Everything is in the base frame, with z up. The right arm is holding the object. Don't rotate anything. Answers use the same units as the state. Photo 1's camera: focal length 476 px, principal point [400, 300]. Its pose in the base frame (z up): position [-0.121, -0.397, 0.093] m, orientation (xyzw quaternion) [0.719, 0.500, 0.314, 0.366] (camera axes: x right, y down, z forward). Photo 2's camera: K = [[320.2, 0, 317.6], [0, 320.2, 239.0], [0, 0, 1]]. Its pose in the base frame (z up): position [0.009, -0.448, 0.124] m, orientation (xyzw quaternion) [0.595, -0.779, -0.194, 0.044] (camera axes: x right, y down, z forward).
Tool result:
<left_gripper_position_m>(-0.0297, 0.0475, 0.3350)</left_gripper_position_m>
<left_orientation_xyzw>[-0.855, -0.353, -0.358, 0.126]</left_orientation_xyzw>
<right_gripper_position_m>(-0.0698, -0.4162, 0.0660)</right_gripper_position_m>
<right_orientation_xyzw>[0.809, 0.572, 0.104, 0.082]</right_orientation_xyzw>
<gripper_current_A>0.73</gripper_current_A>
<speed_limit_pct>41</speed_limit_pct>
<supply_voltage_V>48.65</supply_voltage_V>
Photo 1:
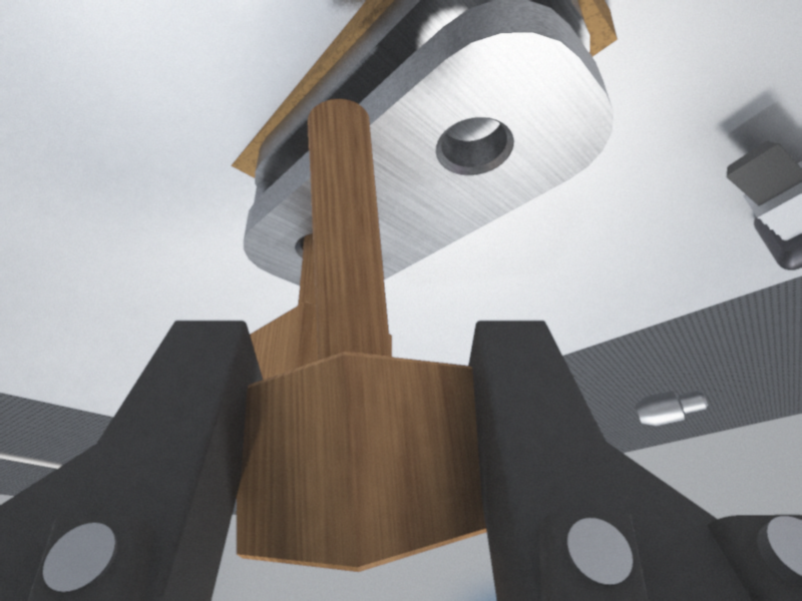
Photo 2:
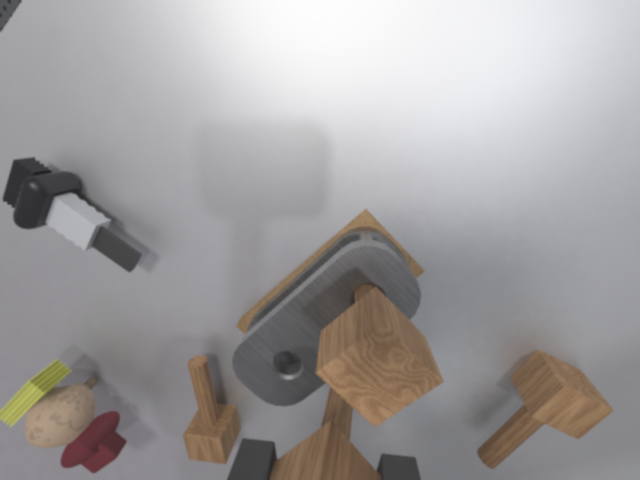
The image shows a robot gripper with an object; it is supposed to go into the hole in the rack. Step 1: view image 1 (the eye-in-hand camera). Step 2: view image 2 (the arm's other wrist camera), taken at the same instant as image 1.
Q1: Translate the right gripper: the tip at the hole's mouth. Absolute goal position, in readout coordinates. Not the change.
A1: (-0.0573, -0.3980, 0.0661)
